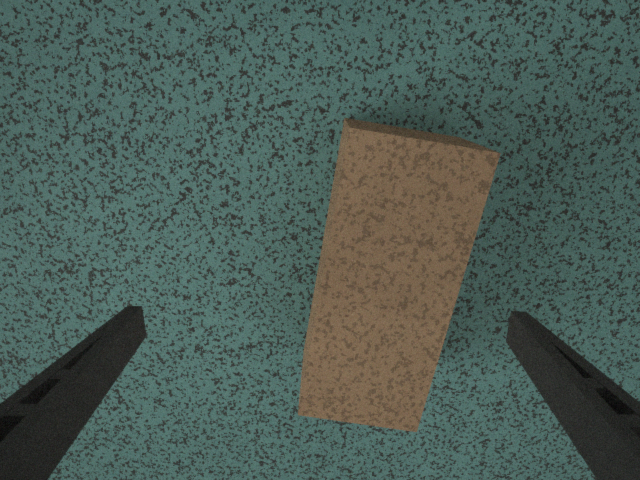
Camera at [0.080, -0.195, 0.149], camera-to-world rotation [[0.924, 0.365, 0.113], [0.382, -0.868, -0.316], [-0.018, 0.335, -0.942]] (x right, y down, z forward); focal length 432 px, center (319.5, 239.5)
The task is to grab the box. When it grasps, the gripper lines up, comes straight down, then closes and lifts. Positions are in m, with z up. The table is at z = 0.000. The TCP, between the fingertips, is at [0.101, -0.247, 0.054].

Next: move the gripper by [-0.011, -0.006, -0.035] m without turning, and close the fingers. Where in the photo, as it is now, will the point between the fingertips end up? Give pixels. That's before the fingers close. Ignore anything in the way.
[288, 270]

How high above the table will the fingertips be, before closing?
0.019 m

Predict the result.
A finger hits the box on the way in.
